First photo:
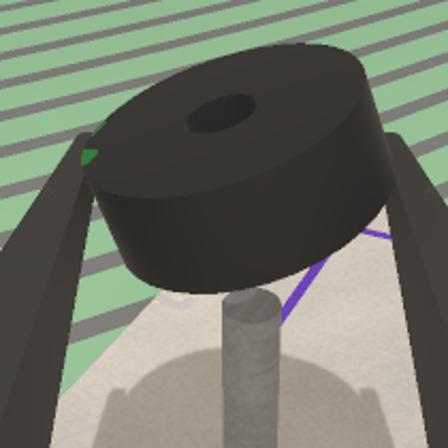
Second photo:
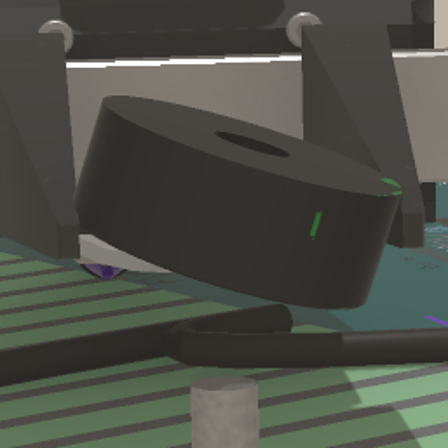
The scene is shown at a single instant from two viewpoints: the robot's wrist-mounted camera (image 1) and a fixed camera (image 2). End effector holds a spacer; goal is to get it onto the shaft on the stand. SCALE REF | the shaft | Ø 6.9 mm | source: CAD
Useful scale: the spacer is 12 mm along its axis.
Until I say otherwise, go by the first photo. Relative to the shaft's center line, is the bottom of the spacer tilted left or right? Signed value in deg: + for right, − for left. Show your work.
Bottom at (256, 205)
10 mm back along its center line: (227, 129)
If it were straight, that would be at (256, 127)
The difference has a component of 29.5 px left
At about 9.46 px/mm, that's 29.5 / 9.46 = 3.1 mm
Its rear end leans asin(3.1 / 10) = 18° that way, so its bottom points right
Final answer: 18
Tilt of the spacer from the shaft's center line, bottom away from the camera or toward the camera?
Toward
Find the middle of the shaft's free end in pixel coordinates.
(251, 305)
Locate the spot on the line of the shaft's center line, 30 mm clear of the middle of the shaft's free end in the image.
(253, 77)
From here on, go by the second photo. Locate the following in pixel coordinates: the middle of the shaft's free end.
(224, 383)
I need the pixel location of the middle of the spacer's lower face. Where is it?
(217, 256)
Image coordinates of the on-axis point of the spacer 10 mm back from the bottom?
(246, 163)
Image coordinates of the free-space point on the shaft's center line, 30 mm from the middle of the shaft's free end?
(217, 94)
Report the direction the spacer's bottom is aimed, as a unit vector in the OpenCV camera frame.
[-0.28, 0.94, 0.17]
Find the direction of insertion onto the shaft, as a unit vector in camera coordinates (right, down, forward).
[0.03, 0.99, 0.15]
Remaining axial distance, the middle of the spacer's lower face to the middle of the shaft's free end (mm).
13.5 mm
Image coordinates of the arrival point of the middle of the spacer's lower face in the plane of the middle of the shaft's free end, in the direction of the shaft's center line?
(220, 385)
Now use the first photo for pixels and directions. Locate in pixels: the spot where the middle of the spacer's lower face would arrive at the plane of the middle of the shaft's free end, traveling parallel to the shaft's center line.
(255, 299)
